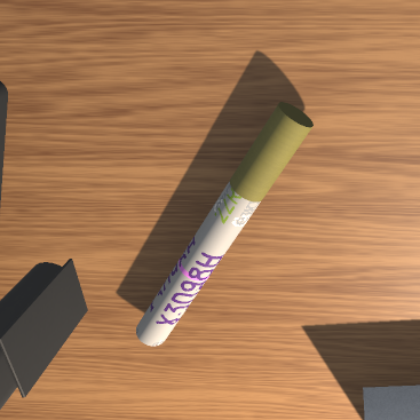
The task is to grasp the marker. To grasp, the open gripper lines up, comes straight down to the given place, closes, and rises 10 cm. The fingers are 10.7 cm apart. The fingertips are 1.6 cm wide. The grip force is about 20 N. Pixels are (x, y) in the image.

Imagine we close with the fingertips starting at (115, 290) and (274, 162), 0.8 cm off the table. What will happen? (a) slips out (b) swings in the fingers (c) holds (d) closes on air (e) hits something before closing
e
